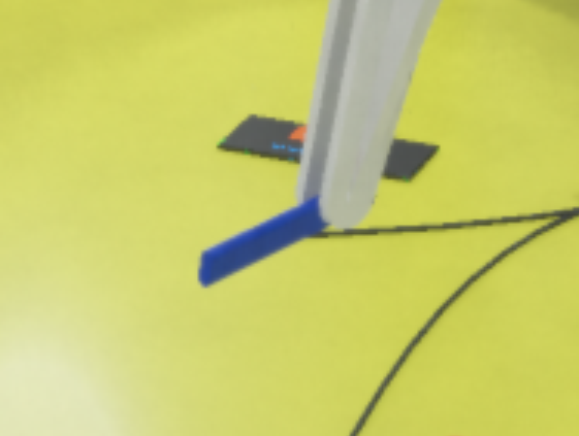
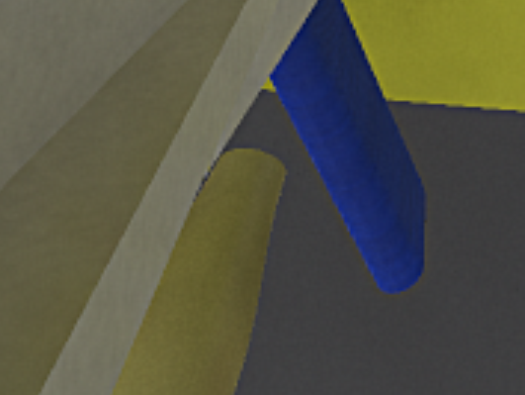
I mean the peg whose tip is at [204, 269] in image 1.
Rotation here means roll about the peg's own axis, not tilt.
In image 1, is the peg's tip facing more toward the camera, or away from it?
Toward
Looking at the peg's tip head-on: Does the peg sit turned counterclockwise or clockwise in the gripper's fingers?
Clockwise
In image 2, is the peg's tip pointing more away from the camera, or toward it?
Away
